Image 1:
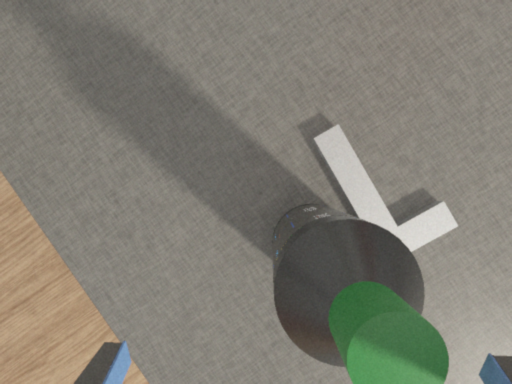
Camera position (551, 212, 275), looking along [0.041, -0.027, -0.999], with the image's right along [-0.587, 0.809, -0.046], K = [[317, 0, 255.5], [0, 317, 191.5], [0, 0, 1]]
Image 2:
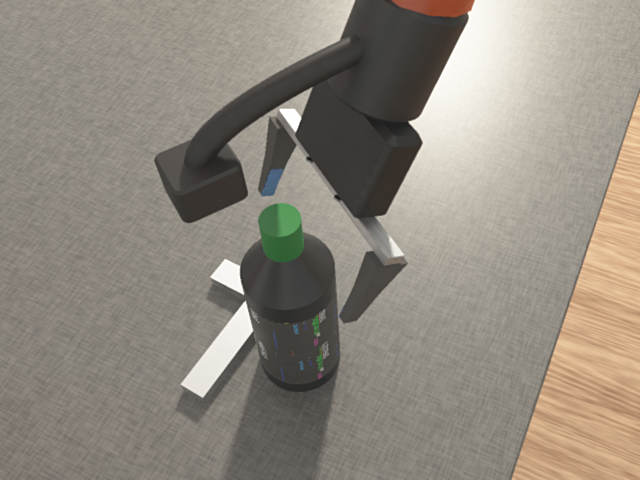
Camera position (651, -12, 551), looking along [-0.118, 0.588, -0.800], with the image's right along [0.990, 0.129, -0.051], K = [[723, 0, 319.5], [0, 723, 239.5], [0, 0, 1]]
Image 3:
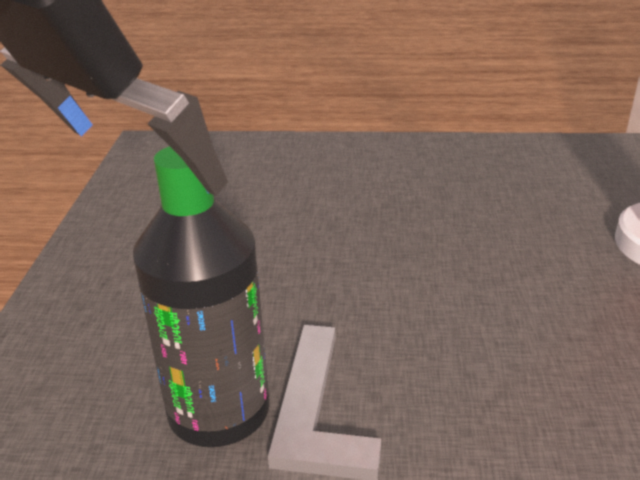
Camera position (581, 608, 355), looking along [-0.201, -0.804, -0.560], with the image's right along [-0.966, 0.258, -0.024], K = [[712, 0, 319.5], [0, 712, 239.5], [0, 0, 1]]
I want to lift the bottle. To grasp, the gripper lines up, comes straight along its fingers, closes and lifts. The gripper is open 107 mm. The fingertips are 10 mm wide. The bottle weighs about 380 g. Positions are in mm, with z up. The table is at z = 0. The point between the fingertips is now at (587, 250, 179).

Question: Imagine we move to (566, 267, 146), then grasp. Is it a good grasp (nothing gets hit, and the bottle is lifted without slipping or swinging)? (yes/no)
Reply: yes
